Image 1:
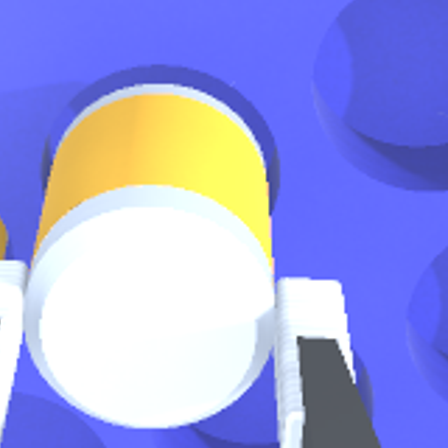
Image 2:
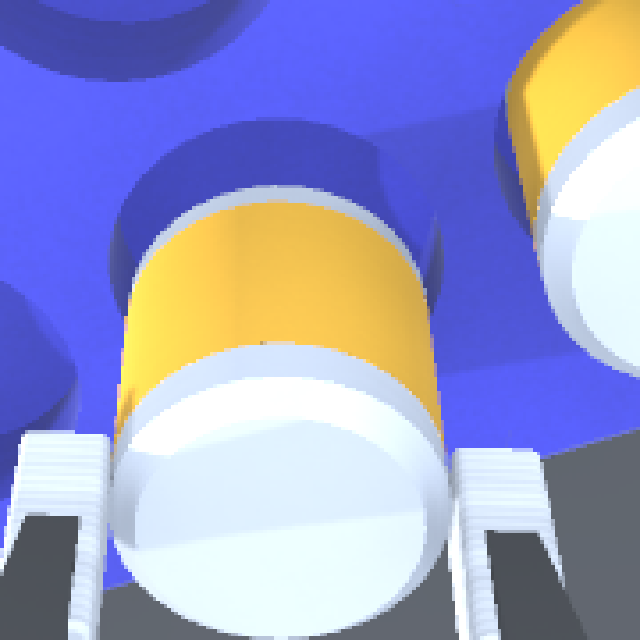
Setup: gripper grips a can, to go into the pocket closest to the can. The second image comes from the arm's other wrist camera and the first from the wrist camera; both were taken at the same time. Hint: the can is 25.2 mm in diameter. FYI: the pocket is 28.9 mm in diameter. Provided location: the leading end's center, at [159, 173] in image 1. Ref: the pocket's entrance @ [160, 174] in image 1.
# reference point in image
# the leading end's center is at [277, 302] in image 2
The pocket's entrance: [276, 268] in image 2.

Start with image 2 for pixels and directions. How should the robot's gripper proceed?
Move the can 2 mm towards the camera. Then slide it straight in.
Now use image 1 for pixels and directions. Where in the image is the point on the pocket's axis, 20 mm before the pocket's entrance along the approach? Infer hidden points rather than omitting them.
[154, 272]
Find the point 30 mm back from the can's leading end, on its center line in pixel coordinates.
[148, 331]
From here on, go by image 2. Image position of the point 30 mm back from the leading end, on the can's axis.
[279, 531]
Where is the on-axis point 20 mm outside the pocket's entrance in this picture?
[277, 408]
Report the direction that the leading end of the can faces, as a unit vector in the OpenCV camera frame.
[0.01, -0.61, 0.79]
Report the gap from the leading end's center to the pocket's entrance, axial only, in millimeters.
3 mm
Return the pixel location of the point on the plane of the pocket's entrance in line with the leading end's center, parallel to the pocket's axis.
[277, 285]
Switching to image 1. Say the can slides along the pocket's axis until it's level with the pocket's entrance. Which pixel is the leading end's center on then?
[160, 161]
